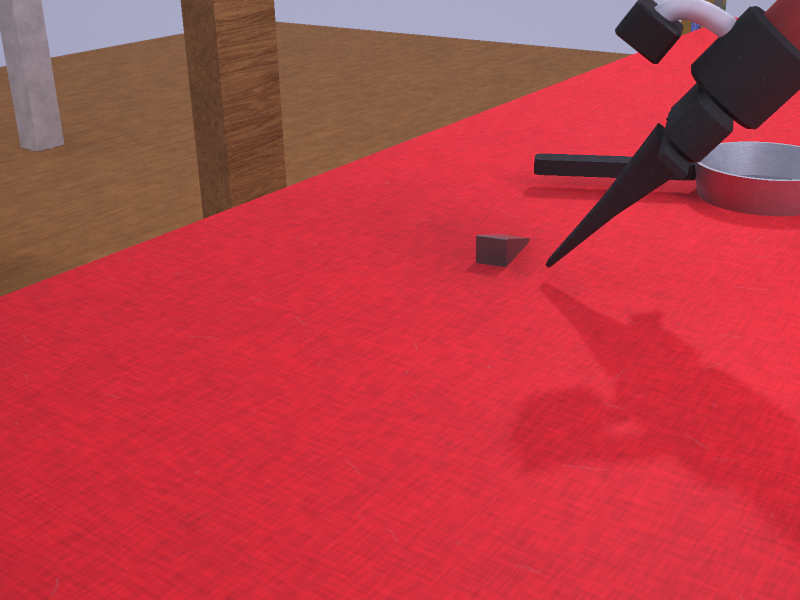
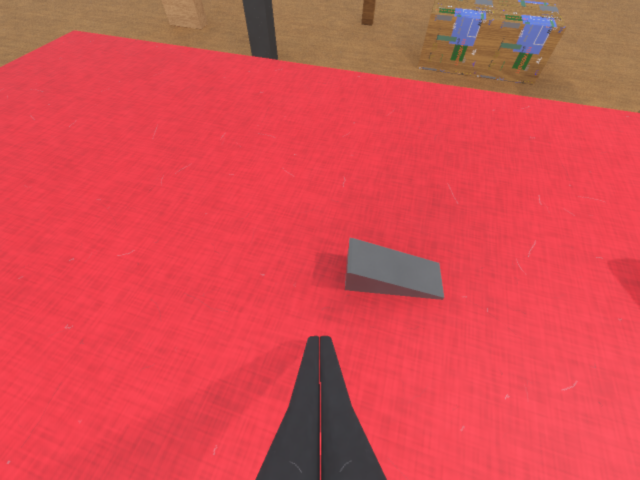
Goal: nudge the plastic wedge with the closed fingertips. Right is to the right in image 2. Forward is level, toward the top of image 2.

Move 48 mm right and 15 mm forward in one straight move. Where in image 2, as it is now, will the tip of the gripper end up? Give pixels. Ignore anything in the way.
(408, 310)

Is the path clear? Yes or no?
Yes
